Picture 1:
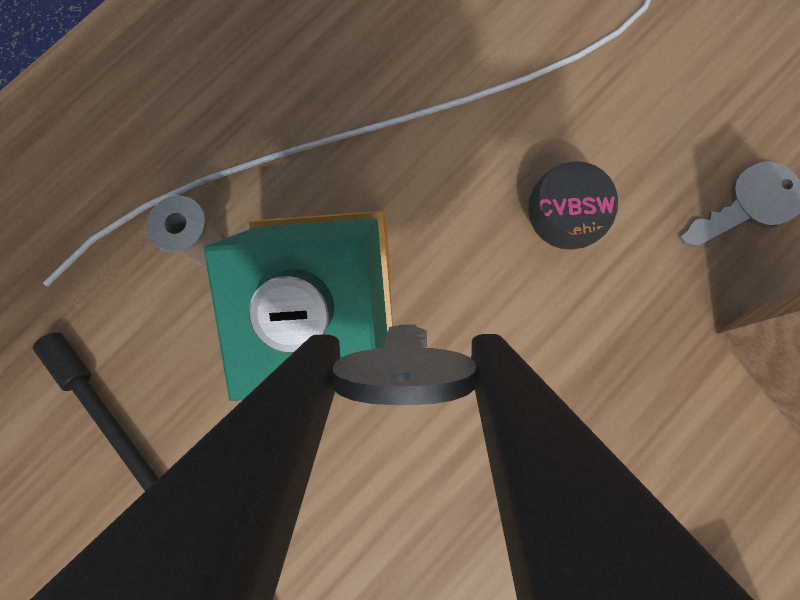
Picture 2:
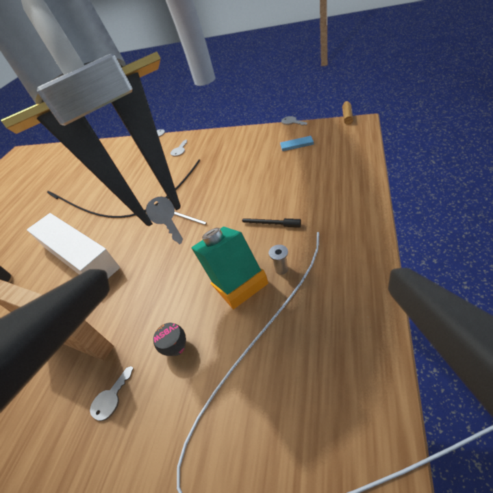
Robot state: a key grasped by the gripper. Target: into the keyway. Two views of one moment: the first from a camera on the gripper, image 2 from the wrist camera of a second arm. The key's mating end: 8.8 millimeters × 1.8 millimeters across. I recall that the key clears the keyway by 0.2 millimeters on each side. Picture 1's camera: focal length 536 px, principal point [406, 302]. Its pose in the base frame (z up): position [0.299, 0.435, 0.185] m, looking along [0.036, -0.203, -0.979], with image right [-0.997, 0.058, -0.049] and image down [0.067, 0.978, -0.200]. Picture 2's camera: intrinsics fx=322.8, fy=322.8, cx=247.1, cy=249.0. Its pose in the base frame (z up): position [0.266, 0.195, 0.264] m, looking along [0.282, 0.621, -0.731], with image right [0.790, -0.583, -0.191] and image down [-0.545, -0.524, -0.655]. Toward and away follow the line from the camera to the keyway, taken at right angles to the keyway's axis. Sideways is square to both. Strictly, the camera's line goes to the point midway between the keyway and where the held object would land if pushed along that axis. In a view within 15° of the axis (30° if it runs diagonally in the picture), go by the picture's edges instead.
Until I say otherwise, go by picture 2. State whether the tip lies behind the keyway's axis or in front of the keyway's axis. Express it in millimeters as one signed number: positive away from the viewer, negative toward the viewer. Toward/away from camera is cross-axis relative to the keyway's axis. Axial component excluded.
-2

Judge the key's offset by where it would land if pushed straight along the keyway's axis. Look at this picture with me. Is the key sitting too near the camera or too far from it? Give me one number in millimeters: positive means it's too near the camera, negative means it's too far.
+2 mm

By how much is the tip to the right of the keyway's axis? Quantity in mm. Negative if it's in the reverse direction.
-29

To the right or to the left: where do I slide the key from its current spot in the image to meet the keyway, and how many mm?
To the right, 29 mm

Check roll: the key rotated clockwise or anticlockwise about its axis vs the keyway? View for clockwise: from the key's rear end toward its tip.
Clockwise

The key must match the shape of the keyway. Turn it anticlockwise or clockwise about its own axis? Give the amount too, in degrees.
4° anticlockwise

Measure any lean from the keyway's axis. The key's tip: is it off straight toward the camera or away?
Away, by 5°.

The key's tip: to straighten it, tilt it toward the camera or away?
Toward, by 5°.

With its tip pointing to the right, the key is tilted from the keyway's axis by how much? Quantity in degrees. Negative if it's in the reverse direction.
-1
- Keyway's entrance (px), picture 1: [288, 315]
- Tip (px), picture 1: [409, 328]
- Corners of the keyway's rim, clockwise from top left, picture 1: [268, 312], [306, 310], [307, 318], [270, 321]
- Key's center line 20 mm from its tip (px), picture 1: [407, 349]
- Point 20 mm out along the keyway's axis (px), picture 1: [265, 342]
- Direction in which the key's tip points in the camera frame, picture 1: [0.03, -0.16, 0.99]
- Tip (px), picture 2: [180, 243]
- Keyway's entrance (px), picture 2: [210, 232]
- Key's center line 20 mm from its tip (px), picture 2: [169, 225]
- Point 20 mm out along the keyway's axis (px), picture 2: [200, 214]
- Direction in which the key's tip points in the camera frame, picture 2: [0.38, 0.80, 0.47]
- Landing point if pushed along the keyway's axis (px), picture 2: [183, 249]
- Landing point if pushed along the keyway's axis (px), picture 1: [409, 320]

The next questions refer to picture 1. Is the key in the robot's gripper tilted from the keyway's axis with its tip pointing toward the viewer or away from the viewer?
Away
